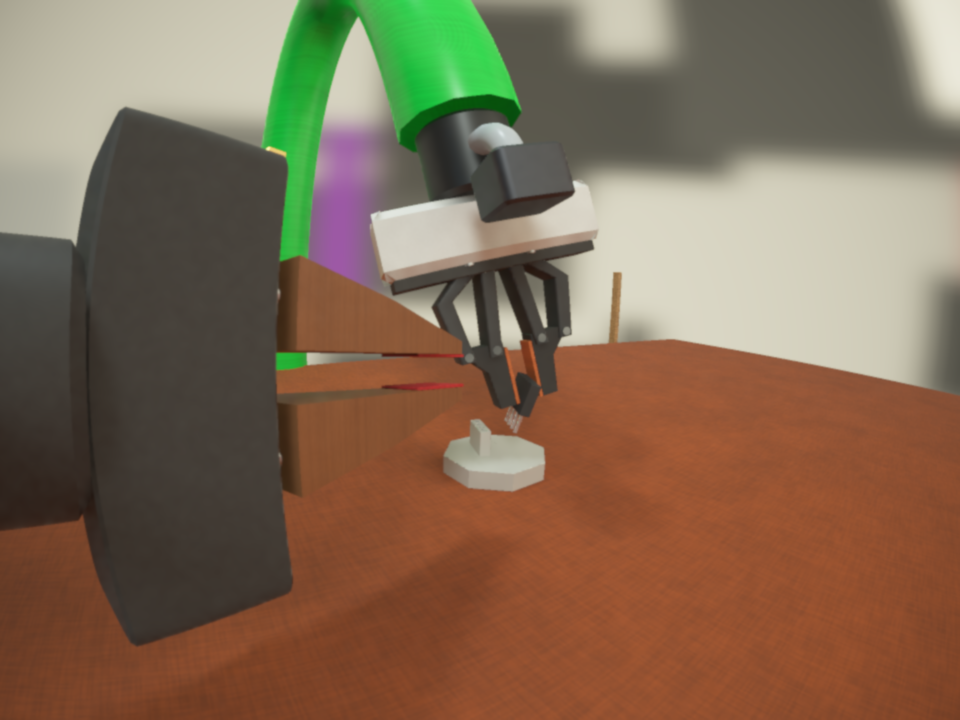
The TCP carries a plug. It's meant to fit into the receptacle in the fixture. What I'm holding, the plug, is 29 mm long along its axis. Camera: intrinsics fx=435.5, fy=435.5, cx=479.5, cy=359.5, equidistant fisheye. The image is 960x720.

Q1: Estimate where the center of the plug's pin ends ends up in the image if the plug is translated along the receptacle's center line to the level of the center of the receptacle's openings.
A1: (510, 428)
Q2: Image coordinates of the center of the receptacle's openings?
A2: (480, 425)
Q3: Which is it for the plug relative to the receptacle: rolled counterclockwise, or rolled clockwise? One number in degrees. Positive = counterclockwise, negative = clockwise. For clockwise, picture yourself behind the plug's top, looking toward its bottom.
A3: 0
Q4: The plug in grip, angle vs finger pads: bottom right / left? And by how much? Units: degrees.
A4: 31° left
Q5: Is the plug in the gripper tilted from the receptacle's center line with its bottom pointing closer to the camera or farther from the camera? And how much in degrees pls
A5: 1° farther
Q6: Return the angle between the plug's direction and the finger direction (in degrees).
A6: 33
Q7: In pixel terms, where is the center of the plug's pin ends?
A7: (510, 426)
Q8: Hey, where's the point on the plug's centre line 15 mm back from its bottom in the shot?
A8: (520, 402)
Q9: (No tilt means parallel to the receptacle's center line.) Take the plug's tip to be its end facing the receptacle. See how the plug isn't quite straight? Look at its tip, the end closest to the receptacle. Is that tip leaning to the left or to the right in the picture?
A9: Left
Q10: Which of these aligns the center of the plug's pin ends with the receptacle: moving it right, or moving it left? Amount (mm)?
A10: 17 mm left
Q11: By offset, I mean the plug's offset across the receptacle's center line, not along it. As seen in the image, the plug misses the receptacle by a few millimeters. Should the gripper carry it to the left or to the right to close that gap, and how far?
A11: To the left, 17 mm
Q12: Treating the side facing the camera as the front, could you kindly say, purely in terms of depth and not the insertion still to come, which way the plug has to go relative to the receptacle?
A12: Toward the back
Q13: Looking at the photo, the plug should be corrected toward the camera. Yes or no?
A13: No
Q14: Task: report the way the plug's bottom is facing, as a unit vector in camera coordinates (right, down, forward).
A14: [-0.34, 0.92, 0.20]
